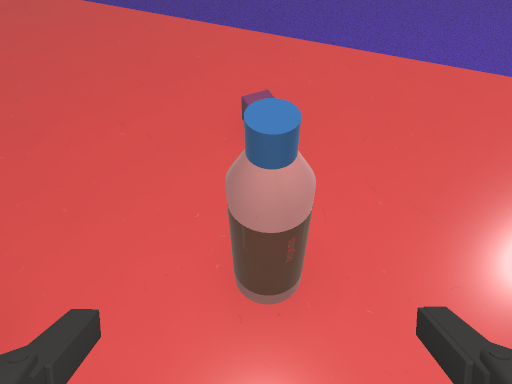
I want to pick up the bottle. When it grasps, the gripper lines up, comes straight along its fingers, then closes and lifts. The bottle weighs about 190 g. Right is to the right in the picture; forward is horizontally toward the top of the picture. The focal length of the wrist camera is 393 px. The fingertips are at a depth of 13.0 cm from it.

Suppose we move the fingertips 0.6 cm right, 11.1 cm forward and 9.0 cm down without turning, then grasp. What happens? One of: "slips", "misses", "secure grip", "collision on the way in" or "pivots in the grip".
secure grip

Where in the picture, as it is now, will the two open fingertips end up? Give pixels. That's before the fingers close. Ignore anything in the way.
(191, 217) and (342, 215)
